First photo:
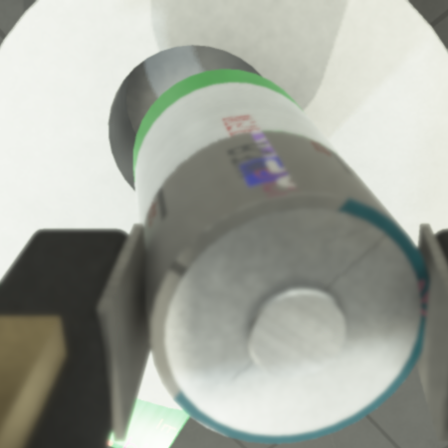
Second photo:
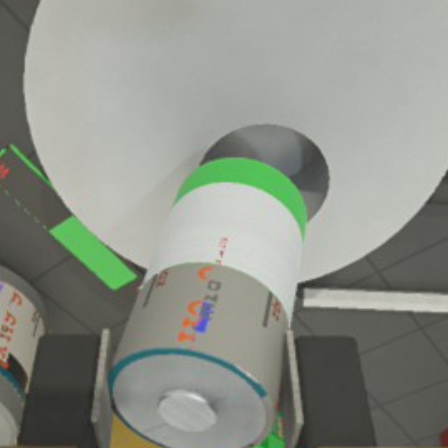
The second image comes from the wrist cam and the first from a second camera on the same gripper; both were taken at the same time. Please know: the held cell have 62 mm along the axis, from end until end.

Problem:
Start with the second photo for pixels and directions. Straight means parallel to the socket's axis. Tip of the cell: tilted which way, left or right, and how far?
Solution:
9° to the right
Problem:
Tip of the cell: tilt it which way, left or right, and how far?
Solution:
9° to the left
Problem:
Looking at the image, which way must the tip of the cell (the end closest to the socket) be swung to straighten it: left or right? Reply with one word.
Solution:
left
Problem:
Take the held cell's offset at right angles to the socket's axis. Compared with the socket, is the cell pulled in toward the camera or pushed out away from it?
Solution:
Pulled in
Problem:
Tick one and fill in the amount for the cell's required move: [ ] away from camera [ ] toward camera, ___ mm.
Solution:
Away from camera, 0.9 mm
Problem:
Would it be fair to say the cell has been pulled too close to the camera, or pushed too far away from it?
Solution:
pulled
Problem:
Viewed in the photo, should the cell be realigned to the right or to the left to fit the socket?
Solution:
Right
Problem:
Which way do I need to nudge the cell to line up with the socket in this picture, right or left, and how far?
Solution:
Right, 5.7 mm
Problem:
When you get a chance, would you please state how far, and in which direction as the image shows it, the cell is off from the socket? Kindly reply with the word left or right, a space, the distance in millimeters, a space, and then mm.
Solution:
left 5.7 mm
